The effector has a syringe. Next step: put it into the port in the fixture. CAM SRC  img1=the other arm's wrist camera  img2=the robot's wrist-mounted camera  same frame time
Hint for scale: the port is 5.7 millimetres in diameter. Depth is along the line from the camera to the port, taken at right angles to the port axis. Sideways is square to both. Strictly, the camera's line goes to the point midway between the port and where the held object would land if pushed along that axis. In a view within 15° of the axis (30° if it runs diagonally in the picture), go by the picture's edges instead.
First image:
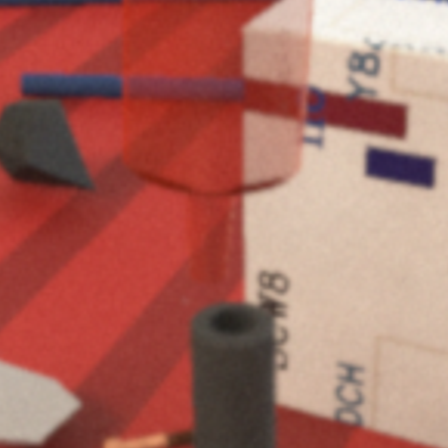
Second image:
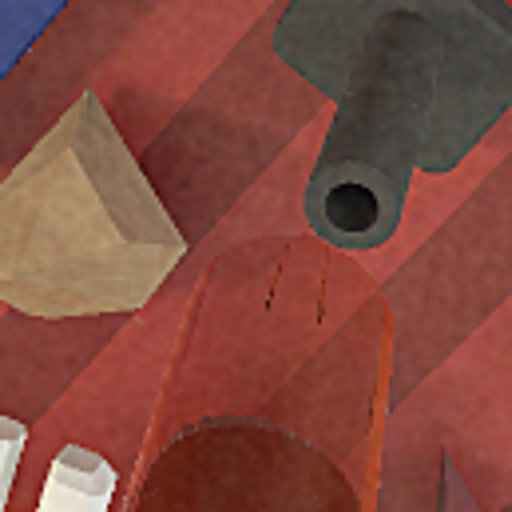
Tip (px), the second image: [306, 253]
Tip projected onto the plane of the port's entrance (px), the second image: [318, 219]
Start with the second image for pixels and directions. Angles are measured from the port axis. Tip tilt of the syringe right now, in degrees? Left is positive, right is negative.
+3°
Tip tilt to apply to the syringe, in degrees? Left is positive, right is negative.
-3°
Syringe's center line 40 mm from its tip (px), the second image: [255, 490]
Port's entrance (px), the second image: [351, 208]
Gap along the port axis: 7.8 mm
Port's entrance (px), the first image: [233, 321]
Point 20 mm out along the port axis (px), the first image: [231, 165]
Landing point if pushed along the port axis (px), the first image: [208, 333]
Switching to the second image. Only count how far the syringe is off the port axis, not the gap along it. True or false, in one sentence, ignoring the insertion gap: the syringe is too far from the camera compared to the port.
True, it is too far from the camera.
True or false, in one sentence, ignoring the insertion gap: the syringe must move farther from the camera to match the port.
False, it must not move farther from the camera.
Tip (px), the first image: [207, 274]
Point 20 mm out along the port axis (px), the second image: [321, 302]
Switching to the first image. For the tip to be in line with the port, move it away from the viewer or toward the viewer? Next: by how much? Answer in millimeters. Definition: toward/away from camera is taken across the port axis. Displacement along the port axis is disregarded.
Away, 2.5 mm
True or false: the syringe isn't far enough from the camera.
True
